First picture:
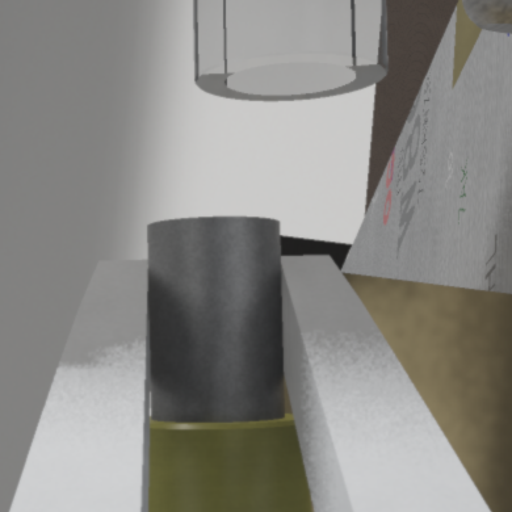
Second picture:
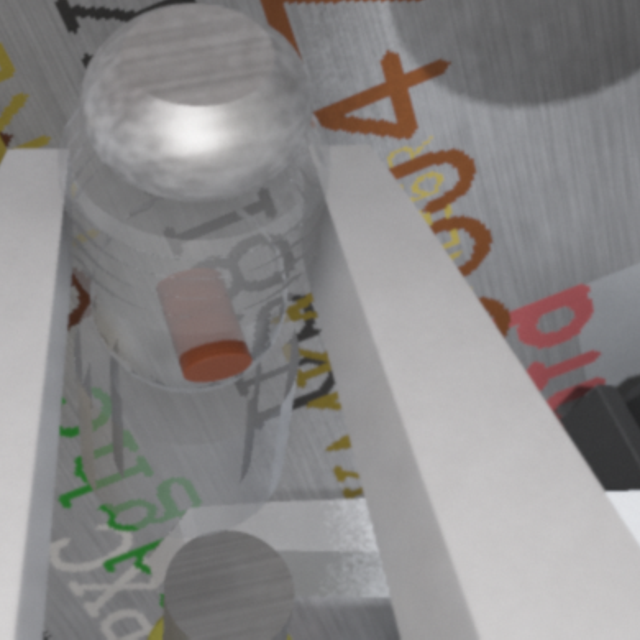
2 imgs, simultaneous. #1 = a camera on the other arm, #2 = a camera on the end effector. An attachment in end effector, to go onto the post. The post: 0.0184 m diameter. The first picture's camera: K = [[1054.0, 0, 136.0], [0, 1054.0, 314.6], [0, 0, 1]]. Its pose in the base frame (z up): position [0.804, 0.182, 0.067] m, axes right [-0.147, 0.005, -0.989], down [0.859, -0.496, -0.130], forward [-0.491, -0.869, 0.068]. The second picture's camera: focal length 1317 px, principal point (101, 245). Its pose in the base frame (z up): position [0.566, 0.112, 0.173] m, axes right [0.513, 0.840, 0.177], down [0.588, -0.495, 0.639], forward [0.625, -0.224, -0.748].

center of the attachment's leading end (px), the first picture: (289, 79)
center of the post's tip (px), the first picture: (213, 224)
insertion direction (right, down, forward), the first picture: [0.02, 1.00, -0.03]
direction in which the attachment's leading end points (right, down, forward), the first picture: [0.02, 1.00, -0.03]
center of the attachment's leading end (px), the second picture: (182, 447)
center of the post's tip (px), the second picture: (228, 588)
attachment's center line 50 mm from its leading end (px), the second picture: (192, 194)
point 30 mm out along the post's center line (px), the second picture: (240, 480)
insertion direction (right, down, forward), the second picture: [0.03, 0.65, 0.76]
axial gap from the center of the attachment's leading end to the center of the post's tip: 20.9 mm
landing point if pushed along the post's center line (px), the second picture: (179, 522)
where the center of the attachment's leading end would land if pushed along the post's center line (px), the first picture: (293, 225)

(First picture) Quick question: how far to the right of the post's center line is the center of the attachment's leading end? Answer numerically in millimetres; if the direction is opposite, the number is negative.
11.2

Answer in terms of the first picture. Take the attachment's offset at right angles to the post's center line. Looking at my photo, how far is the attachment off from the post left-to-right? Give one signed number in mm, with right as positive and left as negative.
+11.2 mm

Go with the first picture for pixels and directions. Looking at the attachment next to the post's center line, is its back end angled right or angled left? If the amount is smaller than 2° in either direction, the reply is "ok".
ok

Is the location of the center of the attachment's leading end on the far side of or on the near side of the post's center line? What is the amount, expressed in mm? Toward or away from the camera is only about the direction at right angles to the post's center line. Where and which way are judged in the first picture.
far side, 5.1 mm
